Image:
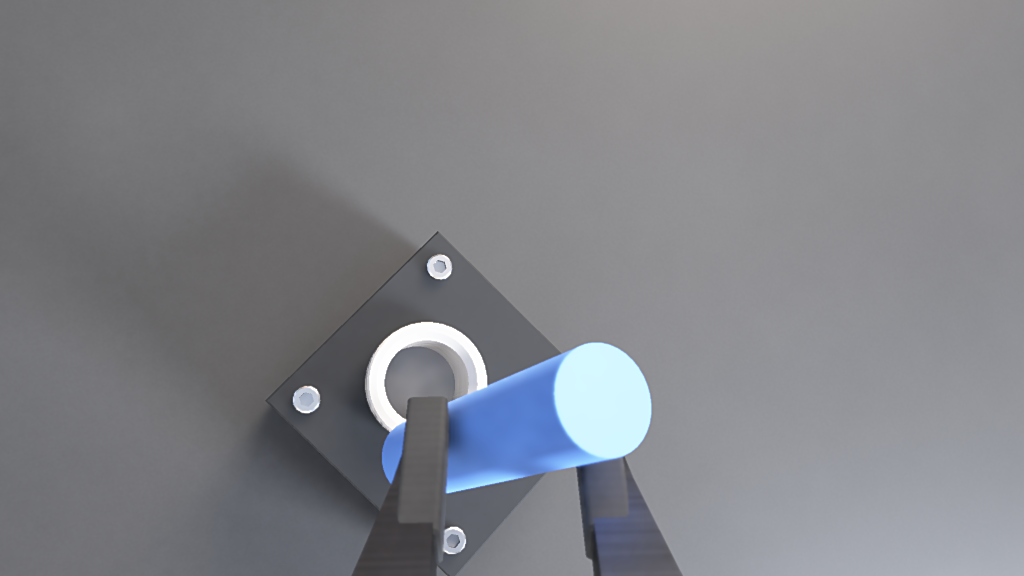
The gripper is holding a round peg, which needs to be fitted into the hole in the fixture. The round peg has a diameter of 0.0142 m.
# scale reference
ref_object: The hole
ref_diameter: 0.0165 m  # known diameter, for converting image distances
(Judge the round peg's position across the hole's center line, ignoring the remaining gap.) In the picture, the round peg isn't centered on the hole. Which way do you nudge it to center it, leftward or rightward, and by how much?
Rightward, 2.5 mm

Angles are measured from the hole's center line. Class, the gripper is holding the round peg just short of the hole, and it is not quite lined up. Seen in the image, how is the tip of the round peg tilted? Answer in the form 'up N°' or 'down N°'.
down 10°

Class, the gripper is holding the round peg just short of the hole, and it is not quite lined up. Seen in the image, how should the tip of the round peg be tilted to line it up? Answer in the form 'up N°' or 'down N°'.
up 10°

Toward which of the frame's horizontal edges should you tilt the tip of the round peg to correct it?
Toward the top edge

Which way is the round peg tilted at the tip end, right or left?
Left

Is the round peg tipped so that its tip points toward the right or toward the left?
Its tip points toward the left.

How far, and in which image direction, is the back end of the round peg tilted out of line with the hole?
16° to the right

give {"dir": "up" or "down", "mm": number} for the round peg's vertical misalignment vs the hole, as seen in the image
{"dir": "down", "mm": 13.8}
